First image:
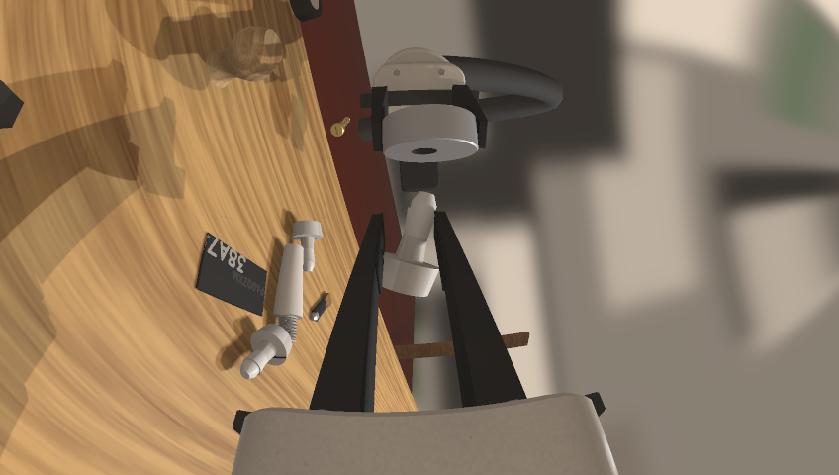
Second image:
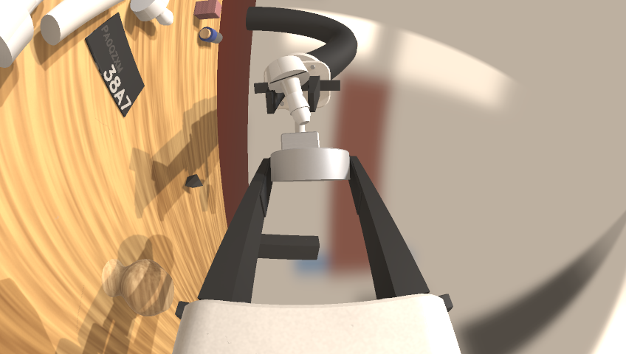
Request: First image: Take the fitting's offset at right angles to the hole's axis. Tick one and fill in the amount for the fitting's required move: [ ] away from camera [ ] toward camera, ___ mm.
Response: Away from camera, 4.7 mm
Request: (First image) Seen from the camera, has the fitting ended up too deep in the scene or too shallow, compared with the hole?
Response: Too shallow
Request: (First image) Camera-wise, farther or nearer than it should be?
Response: Nearer
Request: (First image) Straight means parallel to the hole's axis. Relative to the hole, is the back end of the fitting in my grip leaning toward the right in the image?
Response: No
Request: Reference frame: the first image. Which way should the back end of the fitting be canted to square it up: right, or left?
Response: It should be canted right.
